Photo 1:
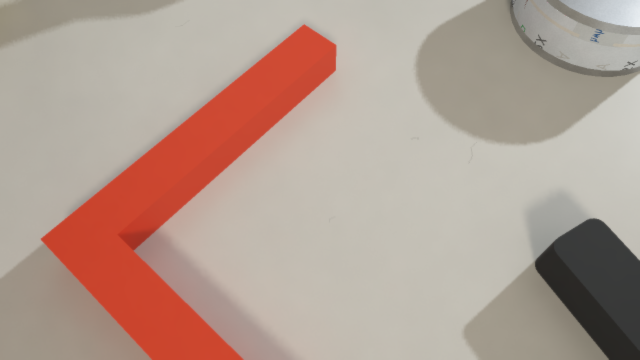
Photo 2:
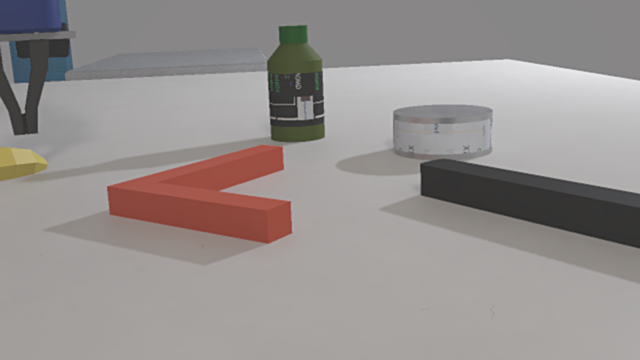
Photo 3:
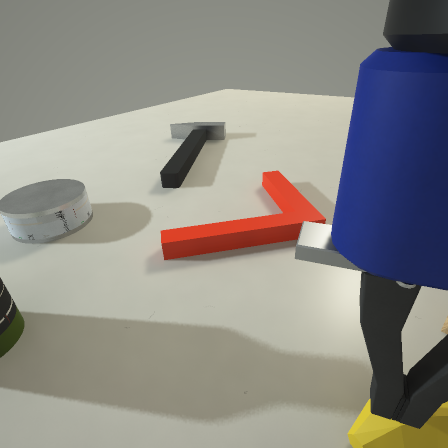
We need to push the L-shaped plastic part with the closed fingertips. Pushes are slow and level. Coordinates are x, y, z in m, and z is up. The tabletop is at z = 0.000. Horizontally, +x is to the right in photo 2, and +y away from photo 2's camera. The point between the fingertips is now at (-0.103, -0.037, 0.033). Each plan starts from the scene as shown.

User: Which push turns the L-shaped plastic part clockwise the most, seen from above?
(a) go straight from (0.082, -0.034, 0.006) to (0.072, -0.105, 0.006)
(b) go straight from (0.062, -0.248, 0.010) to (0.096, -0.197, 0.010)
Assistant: (a)

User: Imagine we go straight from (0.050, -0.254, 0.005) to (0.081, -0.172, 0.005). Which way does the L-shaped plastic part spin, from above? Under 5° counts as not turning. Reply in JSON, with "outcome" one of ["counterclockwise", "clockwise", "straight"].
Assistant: {"outcome": "counterclockwise"}

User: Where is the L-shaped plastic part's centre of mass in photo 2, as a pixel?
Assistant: (206, 189)

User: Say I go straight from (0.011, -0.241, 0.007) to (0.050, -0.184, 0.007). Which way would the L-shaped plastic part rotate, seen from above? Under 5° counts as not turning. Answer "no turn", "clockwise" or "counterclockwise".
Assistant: no turn

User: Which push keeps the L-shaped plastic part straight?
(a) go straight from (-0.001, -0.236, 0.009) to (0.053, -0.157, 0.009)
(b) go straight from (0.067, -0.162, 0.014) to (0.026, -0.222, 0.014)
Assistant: (b)

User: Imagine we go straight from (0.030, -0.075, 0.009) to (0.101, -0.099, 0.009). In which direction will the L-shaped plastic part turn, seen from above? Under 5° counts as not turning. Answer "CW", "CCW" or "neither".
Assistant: CW

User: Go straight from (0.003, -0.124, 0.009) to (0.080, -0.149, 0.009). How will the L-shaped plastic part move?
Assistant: It slides, and turns clockwise by about 20° (seen from above).

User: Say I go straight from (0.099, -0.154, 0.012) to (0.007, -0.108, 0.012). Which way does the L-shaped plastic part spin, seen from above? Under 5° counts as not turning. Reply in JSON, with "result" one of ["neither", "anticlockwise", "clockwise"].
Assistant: {"result": "anticlockwise"}

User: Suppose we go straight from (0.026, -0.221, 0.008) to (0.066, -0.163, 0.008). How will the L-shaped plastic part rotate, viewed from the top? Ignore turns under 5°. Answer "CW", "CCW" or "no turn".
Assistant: no turn

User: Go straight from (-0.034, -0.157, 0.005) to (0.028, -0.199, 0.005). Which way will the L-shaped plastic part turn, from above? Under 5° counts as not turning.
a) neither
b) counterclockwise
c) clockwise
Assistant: b

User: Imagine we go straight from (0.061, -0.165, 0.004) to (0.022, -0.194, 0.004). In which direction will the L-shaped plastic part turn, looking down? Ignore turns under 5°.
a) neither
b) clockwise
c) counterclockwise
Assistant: a

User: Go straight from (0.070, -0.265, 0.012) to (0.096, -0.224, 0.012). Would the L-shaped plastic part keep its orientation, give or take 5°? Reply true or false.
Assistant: false

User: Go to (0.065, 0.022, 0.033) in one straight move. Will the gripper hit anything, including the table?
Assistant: No.

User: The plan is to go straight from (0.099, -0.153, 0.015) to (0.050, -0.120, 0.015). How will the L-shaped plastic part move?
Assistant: It slides, and turns counterclockwise by about 10° (seen from above).
